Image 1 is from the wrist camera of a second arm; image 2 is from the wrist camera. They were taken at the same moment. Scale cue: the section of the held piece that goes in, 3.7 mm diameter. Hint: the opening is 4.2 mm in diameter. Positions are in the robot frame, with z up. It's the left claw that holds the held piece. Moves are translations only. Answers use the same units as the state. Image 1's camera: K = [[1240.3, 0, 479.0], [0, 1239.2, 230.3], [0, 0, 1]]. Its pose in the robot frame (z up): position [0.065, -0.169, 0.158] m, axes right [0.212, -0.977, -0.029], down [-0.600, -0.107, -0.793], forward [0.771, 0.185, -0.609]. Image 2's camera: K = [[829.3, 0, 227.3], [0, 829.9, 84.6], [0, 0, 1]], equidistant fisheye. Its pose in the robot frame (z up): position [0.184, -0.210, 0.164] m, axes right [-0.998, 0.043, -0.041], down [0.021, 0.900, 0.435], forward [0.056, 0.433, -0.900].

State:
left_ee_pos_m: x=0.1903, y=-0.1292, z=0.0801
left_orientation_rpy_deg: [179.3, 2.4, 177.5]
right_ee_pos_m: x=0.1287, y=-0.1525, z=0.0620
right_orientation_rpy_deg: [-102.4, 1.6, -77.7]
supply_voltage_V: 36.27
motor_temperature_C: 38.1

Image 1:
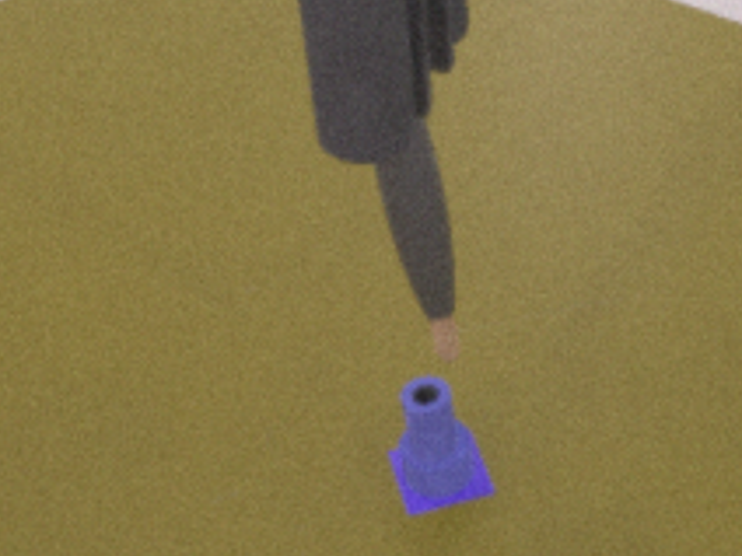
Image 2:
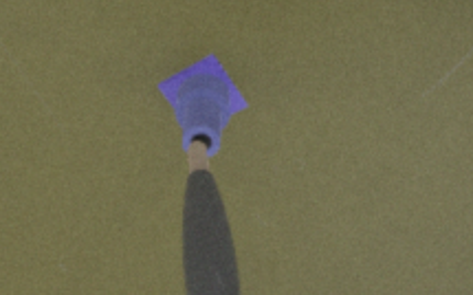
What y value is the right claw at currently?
-0.1525 m
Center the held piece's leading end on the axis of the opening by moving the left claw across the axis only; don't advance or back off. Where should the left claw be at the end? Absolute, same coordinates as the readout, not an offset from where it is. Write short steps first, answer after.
Now at x=0.1903, y=-0.1292, z=0.0801
Move by x=-0.0003, y=0.0050, z=-0.0003
x: 0.1903 - 0.0003 = 0.1900
y: -0.1292 + 0.0050 = -0.1242
z: 0.0801 - 0.0003 = 0.0798
Final answer: x=0.1900, y=-0.1242, z=0.0798
